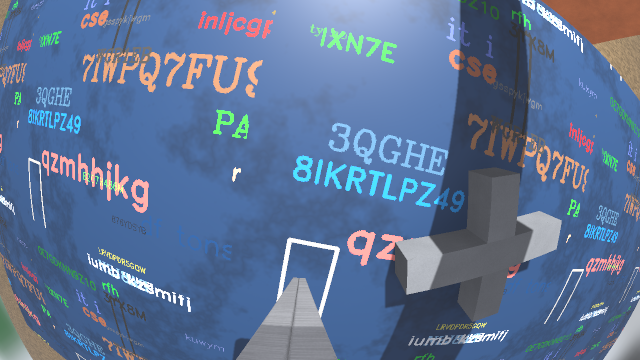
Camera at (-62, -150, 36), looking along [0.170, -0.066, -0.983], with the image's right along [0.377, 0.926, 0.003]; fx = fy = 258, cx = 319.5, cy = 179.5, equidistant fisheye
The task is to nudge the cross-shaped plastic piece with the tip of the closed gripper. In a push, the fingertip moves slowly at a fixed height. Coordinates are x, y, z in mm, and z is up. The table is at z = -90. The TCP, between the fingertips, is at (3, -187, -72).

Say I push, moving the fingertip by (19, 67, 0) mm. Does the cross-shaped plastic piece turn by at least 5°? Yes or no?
No

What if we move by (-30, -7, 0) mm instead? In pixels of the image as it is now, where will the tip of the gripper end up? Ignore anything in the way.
(260, 241)

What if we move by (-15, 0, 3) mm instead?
(286, 266)

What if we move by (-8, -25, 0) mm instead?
(249, 287)
